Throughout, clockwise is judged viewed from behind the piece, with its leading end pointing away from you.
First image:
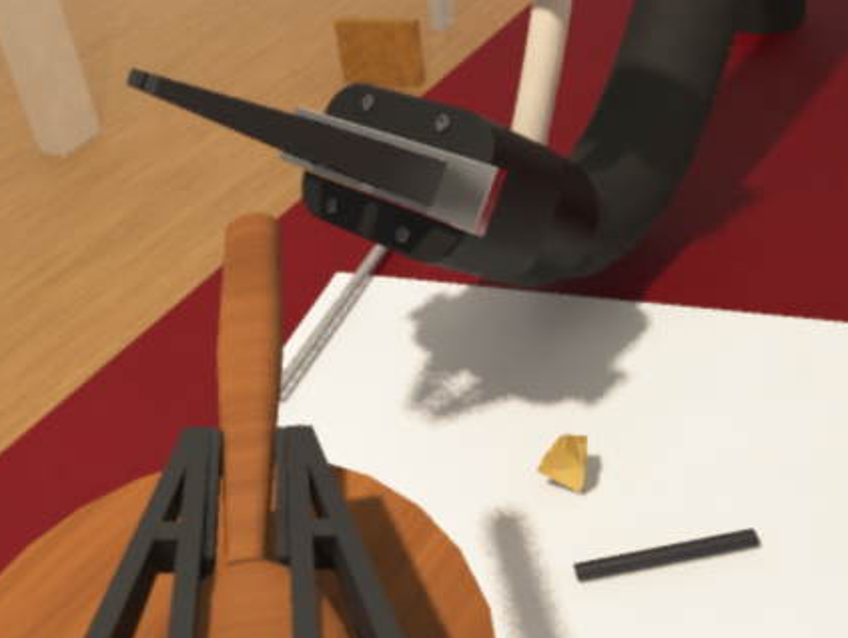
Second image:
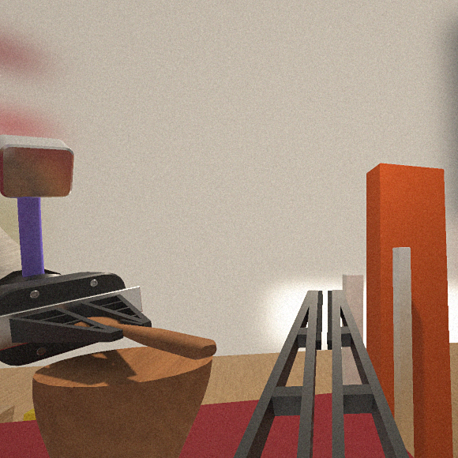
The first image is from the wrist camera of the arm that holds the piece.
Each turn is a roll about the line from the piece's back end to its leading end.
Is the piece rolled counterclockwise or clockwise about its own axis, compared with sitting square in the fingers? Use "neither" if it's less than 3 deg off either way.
counterclockwise

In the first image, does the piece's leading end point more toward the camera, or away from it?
away
